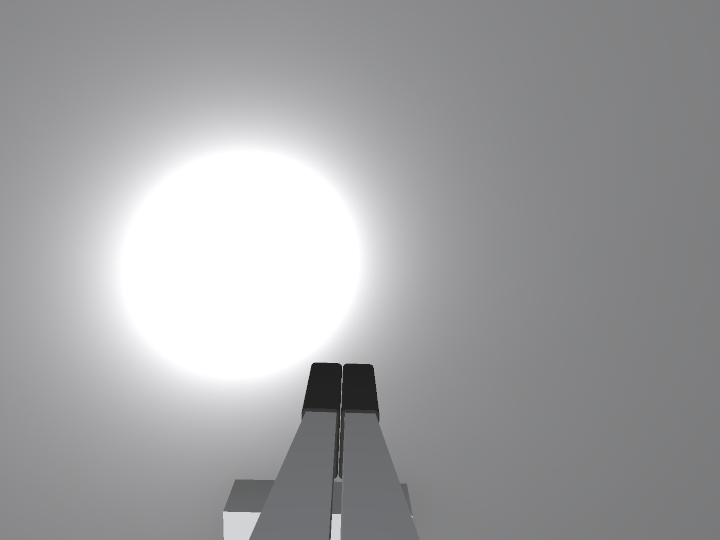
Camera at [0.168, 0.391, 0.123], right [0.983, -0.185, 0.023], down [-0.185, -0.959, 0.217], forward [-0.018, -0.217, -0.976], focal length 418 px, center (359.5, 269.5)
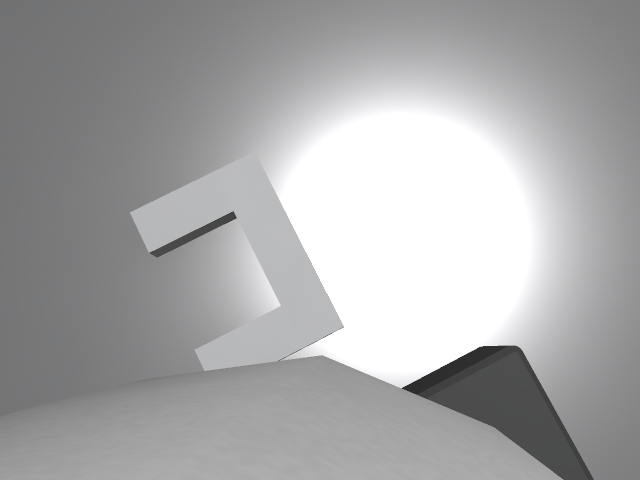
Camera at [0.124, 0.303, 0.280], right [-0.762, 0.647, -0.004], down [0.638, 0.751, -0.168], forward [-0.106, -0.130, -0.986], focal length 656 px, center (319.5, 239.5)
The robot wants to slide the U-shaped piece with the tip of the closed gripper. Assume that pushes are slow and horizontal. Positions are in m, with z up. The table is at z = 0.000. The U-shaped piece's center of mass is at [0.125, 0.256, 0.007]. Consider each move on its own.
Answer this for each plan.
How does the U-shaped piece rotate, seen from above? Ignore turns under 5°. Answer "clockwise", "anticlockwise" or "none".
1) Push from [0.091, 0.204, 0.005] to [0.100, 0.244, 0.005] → clockwise
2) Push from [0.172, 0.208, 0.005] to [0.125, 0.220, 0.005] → clockwise
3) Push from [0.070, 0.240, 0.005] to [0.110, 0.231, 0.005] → anticlockwise
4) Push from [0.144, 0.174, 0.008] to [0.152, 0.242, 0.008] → anticlockwise
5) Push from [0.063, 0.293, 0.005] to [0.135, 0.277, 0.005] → clockwise
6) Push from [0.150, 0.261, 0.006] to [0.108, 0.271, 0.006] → anticlockwise
